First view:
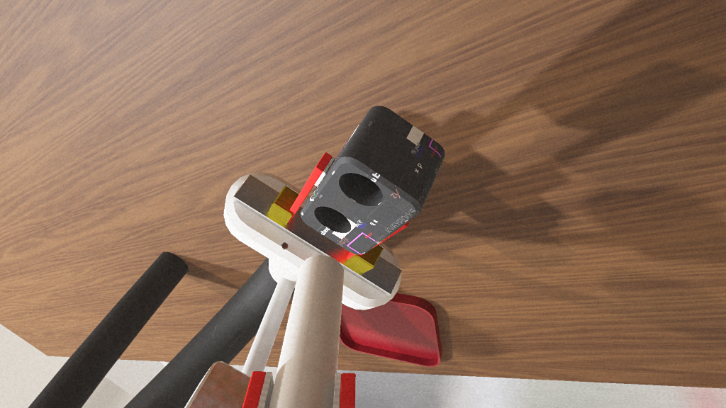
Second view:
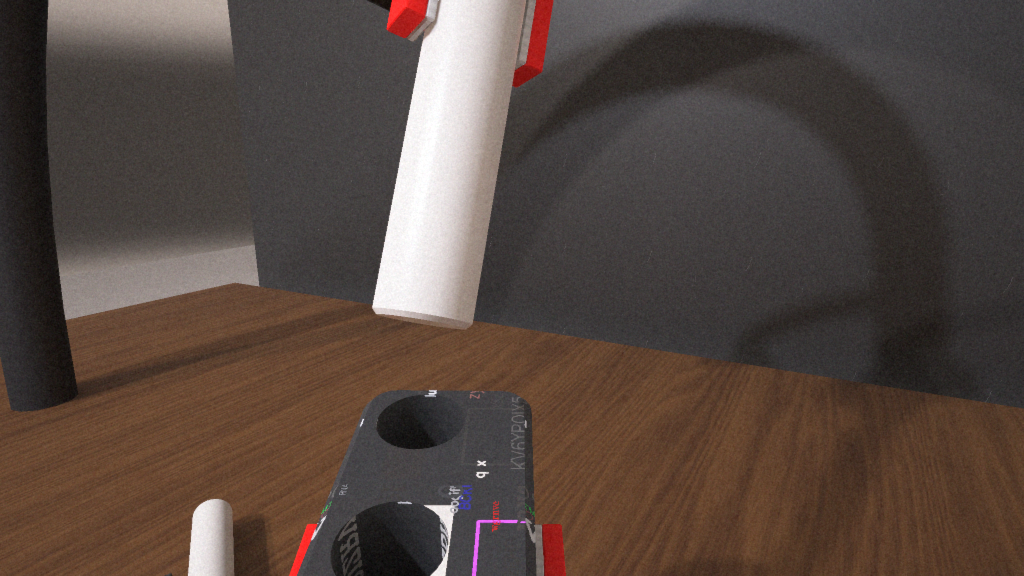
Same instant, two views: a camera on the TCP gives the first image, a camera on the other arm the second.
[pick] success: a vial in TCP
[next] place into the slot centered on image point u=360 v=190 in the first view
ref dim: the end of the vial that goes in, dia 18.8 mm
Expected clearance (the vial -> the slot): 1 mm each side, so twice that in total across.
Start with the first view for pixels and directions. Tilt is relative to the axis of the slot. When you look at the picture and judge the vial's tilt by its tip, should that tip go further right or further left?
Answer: The tip should go further right.

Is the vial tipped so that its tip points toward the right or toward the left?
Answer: Its tip points toward the left.

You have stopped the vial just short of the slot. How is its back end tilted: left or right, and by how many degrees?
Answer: Right, 13°

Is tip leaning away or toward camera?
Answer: away

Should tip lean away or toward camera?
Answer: toward

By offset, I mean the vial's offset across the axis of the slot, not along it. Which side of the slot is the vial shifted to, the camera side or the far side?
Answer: The far side, 16.5 mm.

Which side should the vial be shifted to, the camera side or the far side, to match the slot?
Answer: The camera side, 16.5 mm.
